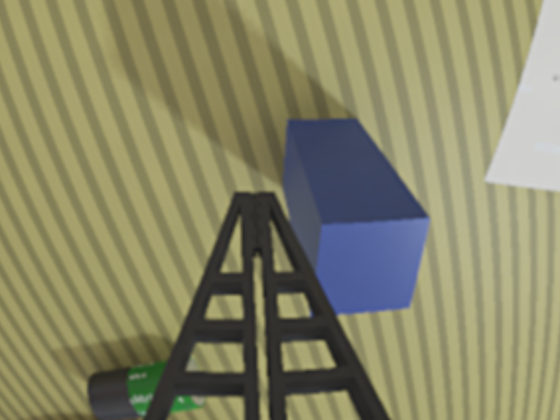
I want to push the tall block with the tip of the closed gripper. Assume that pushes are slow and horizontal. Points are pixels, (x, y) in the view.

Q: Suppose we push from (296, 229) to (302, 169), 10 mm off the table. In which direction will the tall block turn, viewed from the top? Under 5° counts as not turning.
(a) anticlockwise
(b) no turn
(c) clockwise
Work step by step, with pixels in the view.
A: In the view, it goes mostly up.
The center of mass is at (339, 201). Projected to the push's height, it's at (323, 163).
The push's line passes left of the center of mass.
Pushing up, left of the center of mass, turns it clockwise.
Answer: c
